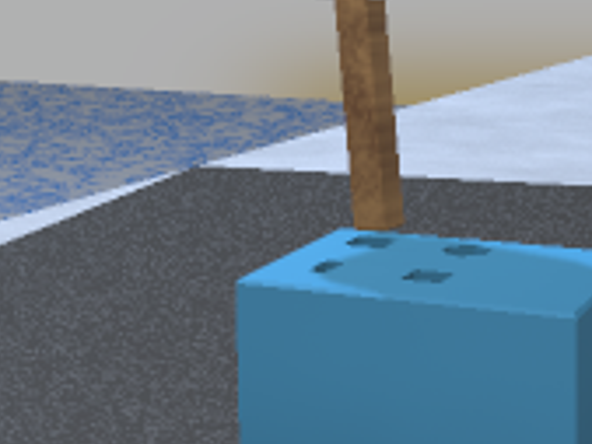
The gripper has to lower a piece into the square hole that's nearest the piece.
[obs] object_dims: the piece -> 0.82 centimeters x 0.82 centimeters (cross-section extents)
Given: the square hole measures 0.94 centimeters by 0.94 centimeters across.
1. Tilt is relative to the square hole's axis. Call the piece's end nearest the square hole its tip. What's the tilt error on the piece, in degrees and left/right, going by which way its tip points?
4° right
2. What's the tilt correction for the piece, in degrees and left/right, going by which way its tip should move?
4° left
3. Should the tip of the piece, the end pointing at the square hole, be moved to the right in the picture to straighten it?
No
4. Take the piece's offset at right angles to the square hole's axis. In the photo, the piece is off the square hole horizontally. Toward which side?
The right side
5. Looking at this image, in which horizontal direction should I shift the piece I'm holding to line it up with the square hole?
To the left.
